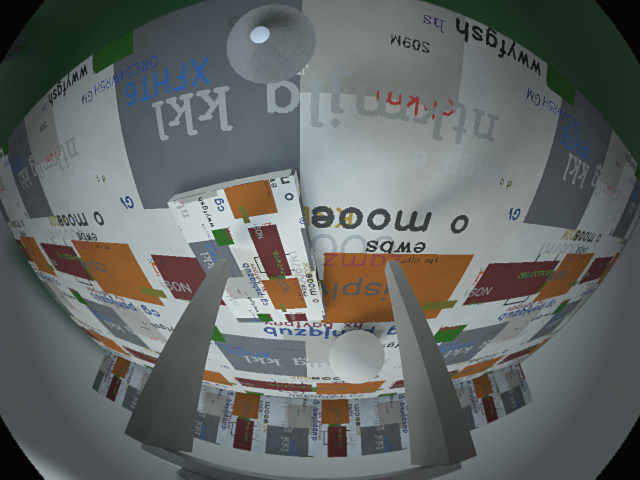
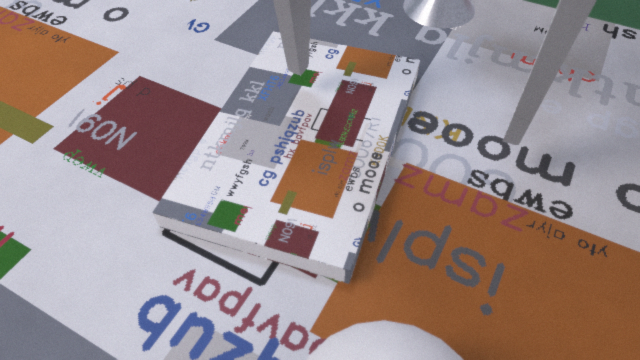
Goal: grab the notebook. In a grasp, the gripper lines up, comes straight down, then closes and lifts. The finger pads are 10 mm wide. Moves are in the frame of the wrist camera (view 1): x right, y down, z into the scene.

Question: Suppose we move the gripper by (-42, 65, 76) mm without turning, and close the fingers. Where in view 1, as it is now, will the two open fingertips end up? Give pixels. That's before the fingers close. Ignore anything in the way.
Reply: (223, 314) and (320, 320)

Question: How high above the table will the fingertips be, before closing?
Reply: 7 mm

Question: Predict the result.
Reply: It slips out as the fingers close.

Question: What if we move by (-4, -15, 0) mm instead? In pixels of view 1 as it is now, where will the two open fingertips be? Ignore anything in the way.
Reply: (223, 241) and (380, 242)

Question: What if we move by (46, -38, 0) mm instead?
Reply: (295, 205) and (444, 209)
